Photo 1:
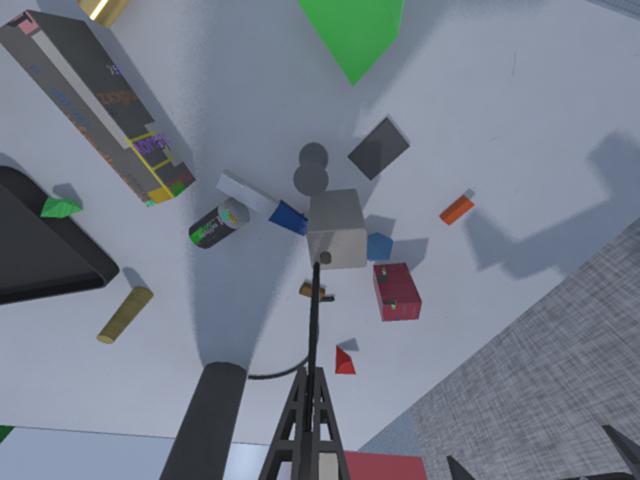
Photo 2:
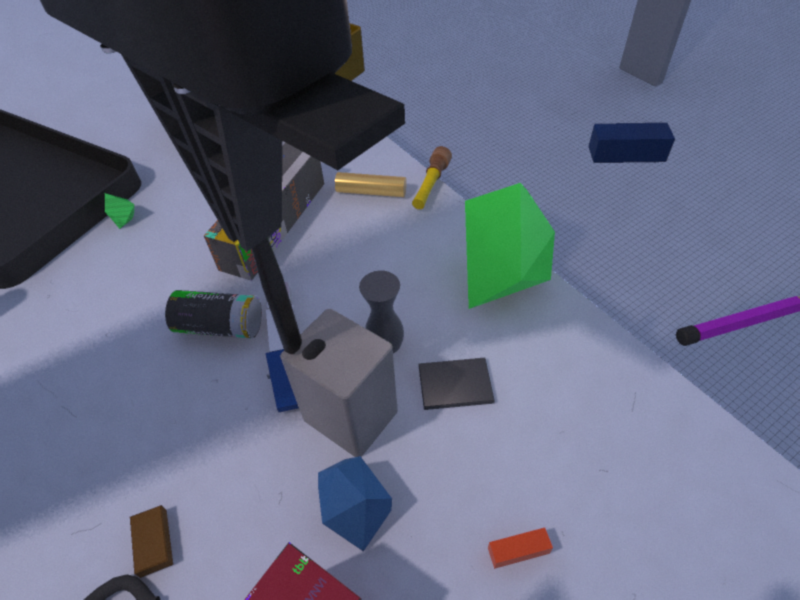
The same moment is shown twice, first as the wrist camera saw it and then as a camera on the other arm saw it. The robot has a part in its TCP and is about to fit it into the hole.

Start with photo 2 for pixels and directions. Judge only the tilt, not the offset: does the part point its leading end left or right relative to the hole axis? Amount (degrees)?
0 degrees
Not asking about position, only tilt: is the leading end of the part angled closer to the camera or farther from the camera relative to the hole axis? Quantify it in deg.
0 degrees
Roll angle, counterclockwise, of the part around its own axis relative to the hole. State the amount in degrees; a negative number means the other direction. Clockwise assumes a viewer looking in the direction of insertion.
-5
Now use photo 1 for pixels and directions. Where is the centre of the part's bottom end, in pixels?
(316, 264)
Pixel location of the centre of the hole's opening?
(325, 258)
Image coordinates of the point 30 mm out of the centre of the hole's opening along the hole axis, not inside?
(326, 290)
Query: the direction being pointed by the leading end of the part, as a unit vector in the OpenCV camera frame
[0.02, -0.58, 0.81]
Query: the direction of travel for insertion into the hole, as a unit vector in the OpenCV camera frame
[0.01, -0.58, 0.81]
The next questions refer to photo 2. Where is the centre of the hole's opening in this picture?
(313, 349)
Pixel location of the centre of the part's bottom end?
(294, 349)
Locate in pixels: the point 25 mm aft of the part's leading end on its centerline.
(283, 316)
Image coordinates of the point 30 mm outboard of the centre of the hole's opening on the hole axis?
(302, 309)
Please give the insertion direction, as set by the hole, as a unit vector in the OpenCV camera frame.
[0.04, 0.63, 0.77]
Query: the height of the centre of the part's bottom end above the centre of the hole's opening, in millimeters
0.2
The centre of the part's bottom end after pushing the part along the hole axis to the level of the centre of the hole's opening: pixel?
(294, 350)
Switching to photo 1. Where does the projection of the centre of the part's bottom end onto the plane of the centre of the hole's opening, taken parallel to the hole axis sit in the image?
(316, 264)
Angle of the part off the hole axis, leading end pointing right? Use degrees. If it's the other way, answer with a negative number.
0
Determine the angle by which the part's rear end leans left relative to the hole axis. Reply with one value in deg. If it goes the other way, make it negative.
0
